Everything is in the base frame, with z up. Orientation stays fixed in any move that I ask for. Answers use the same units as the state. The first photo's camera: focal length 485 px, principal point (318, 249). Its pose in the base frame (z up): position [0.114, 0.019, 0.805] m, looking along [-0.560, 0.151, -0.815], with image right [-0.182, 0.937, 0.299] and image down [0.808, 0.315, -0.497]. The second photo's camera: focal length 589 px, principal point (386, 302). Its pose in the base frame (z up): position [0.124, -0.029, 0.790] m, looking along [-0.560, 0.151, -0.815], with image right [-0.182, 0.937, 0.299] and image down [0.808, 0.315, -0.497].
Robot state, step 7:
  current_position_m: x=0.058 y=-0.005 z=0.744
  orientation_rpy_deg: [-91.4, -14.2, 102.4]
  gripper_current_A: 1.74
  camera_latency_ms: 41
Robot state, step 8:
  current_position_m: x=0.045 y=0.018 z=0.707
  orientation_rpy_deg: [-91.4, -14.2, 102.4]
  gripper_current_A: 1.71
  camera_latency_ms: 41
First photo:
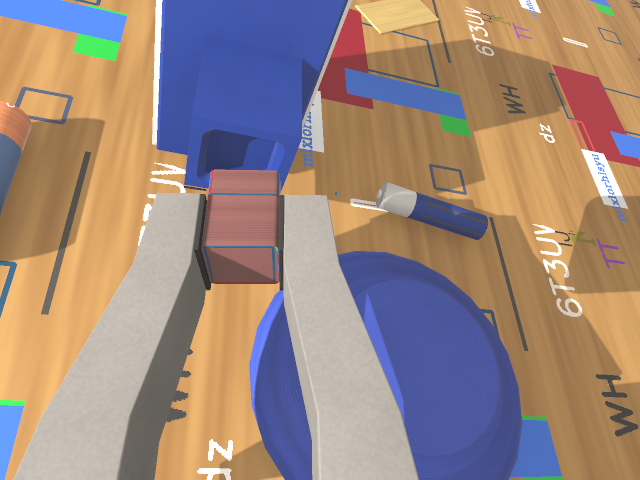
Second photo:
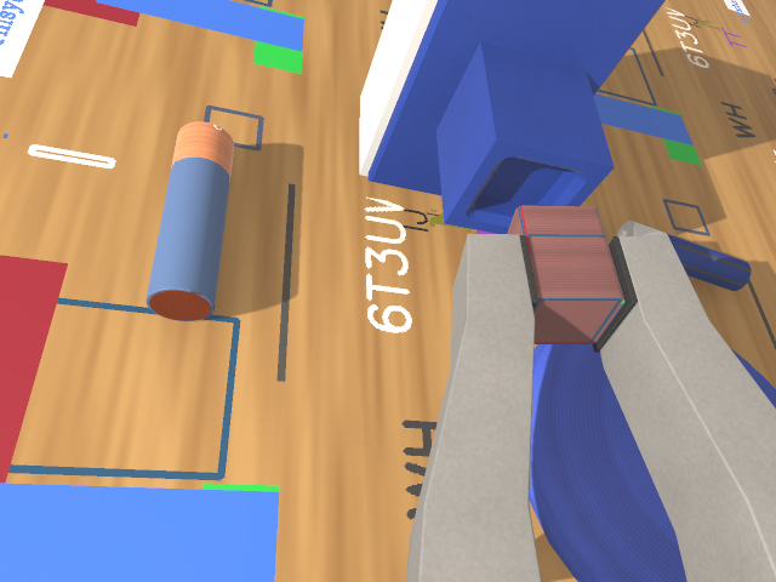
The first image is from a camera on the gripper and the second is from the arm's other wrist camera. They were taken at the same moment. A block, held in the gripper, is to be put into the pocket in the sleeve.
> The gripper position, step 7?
x=0.058 y=-0.005 z=0.744

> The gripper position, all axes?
x=0.045 y=0.018 z=0.707

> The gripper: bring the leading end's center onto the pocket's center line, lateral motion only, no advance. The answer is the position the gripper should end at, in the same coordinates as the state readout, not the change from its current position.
x=0.045 y=0.016 z=0.705
